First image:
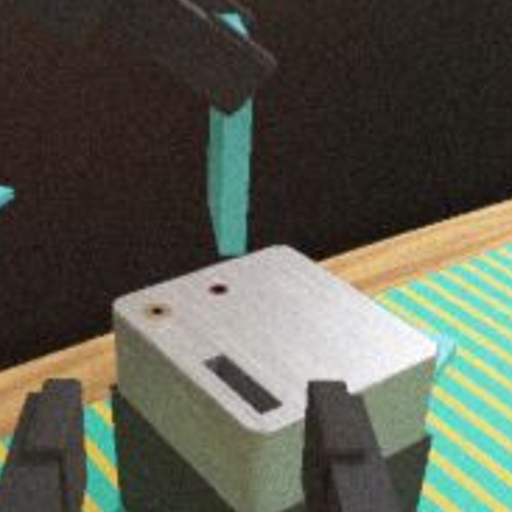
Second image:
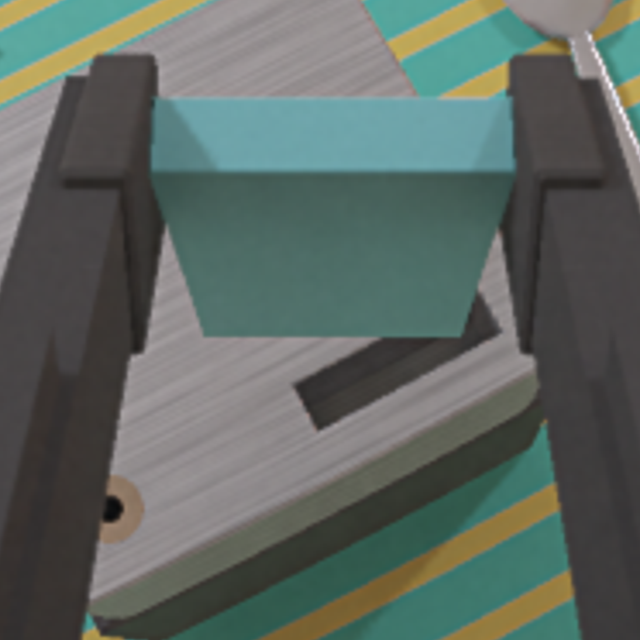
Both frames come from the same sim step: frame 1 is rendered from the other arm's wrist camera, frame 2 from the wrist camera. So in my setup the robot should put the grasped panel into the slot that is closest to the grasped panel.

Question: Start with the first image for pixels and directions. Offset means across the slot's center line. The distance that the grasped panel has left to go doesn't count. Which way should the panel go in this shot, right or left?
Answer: It should go right.

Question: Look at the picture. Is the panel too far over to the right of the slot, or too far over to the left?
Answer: left

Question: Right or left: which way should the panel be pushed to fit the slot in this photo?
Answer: It should be pushed to the right.

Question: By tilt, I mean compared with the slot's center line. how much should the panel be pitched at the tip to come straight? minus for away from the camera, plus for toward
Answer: +3°

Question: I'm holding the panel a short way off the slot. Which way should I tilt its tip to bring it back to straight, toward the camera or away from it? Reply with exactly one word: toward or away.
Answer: toward

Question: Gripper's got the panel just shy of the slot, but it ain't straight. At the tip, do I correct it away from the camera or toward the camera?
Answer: Toward

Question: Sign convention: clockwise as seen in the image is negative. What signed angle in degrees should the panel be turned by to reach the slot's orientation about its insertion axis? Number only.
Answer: 28

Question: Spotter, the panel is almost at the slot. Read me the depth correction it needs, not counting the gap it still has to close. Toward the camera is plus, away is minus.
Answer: +6 mm

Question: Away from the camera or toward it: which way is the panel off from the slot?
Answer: away

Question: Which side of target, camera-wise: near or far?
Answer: Far.
